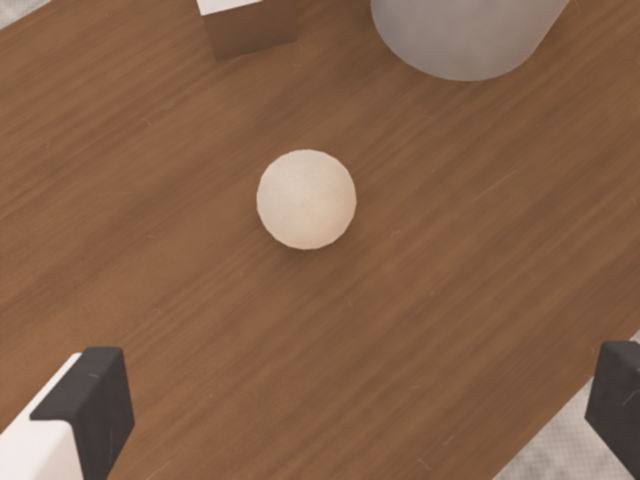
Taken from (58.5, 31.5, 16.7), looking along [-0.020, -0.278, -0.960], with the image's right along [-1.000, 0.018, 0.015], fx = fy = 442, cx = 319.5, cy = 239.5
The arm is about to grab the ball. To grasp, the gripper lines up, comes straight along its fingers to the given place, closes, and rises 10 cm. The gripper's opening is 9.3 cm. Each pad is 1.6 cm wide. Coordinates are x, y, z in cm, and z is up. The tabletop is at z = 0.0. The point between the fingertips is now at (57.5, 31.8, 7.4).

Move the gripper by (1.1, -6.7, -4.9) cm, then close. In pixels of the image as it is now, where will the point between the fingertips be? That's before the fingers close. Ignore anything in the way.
(308, 177)

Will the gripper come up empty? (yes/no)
no
